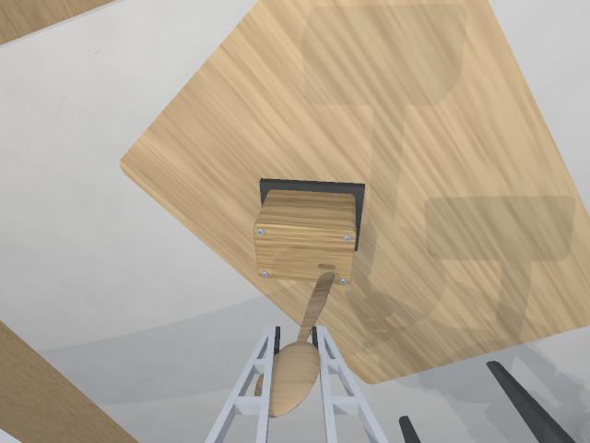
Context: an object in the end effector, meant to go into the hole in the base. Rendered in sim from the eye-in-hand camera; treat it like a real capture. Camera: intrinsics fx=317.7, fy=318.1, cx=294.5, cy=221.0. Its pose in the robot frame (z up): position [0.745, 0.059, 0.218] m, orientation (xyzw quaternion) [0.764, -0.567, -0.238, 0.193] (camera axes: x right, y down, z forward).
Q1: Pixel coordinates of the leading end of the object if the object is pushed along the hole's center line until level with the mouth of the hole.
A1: (328, 270)
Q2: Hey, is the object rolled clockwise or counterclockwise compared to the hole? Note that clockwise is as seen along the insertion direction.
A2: Counterclockwise
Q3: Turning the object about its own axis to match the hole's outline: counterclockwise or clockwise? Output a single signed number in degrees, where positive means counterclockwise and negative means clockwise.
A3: -20
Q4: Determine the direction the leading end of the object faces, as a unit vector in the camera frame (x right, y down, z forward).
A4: [0.28, -0.32, 0.91]
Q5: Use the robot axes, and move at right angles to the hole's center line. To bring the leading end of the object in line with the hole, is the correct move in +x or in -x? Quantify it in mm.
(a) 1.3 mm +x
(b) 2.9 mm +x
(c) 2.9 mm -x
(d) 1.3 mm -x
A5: b
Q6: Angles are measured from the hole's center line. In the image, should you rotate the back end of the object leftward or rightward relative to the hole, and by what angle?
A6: Rightward, 8°
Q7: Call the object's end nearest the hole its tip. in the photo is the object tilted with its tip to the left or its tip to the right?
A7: right
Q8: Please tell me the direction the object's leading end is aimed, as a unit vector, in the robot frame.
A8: [-0.21, -0.20, -0.96]
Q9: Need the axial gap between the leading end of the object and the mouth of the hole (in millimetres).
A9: 3.1 mm
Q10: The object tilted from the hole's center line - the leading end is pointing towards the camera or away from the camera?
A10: Away
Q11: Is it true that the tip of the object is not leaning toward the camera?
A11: Yes
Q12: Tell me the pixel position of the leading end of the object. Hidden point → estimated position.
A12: (328, 273)
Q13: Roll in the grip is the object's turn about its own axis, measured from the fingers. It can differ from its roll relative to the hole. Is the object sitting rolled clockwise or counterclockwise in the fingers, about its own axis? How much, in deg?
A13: Counterclockwise, 18°
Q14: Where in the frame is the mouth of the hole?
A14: (327, 266)
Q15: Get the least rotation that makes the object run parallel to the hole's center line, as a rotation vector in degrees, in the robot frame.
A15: [12, -12, 0]
